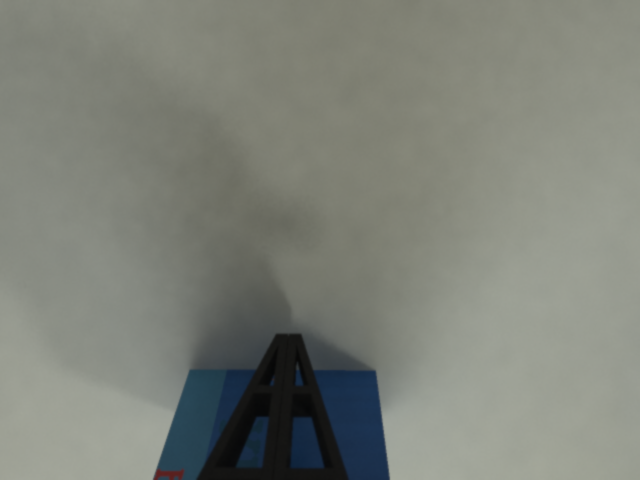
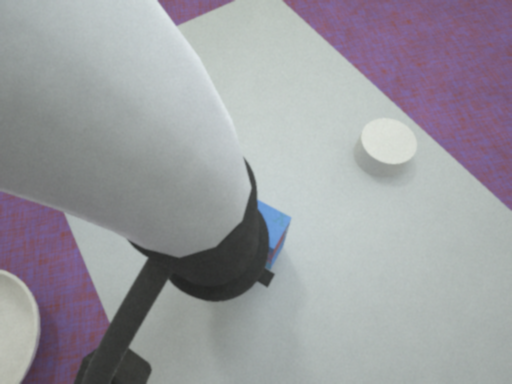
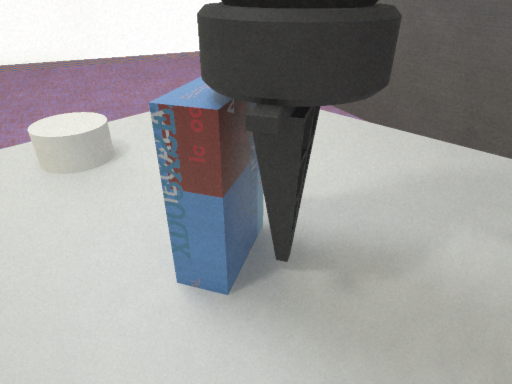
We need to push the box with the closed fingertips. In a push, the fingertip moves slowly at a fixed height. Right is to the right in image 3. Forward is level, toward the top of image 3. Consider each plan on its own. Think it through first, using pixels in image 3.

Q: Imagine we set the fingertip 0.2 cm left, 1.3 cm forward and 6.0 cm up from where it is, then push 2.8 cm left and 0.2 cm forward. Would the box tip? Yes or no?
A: Center of mass: [220, 179]
Path: [281, 149] to [226, 147]
The push is 6.8 cm up, and the edge of the base is 1.6 cm past the center of mass.
Tipping takes table friction over about 0.2, and most tables have more.
Answer: Yes

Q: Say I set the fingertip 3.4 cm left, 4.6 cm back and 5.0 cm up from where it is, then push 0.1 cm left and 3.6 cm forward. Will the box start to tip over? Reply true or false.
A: Center of mass: [220, 179]
Path: [206, 235] to [214, 187]
The push is 5.9 cm up, and the edge of the base is 3.5 cm past the center of mass.
Tipping takes table friction over about 0.6, and most tables have less.
Answer: false
